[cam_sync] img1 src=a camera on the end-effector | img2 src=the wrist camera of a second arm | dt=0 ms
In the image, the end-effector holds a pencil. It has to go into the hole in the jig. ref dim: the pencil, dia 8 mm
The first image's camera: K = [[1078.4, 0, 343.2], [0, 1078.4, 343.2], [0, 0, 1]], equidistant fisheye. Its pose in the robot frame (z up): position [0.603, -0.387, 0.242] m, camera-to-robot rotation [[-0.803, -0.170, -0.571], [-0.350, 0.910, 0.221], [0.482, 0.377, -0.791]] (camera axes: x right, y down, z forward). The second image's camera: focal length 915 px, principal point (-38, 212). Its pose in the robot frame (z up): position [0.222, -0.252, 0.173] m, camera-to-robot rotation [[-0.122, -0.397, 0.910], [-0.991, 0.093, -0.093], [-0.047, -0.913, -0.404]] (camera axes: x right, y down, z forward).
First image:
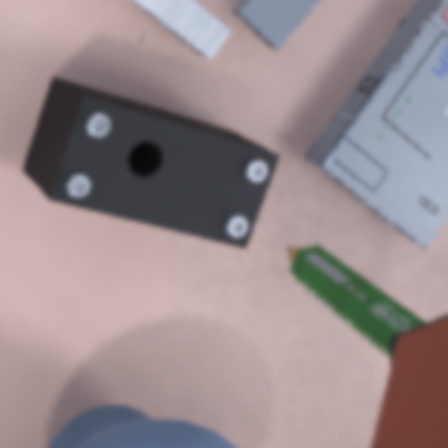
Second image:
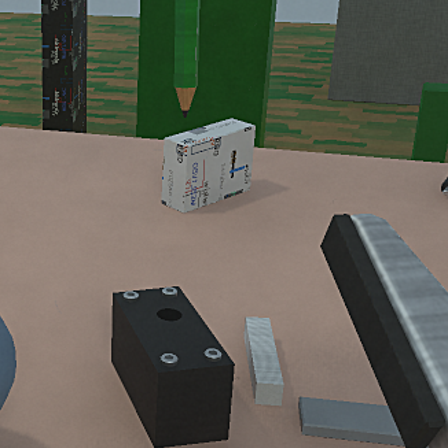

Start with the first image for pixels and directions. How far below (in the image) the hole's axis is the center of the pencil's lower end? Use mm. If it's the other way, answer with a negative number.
-0.9
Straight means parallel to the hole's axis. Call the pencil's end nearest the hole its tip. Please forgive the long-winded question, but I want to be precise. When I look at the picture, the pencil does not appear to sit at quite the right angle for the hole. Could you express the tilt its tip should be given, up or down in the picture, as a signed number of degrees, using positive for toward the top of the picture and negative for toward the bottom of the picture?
+3°
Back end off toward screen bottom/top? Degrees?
Toward screen top, 3°
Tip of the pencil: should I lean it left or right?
Left.
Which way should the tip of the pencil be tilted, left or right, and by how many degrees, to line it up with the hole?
Left, 5 degrees
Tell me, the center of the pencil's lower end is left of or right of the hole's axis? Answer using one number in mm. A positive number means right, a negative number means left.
+1.7
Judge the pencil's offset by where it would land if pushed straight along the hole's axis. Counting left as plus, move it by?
1.7 mm
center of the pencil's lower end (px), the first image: (289, 249)
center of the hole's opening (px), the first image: (145, 159)
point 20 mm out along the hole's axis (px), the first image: (173, 179)
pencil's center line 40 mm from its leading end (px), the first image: (382, 321)
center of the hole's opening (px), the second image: (169, 314)
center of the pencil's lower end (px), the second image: (185, 117)
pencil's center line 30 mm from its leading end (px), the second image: (187, 25)
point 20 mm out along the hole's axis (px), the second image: (171, 266)
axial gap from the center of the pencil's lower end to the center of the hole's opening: 76.1 mm
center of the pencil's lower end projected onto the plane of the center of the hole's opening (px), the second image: (174, 315)
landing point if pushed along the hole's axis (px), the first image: (151, 154)
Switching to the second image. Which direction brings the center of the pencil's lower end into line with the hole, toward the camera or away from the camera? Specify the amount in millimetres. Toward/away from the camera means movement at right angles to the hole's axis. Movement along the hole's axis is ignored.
away, 0.6 mm
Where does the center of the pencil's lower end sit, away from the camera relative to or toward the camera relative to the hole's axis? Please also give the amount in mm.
toward, 0.6 mm
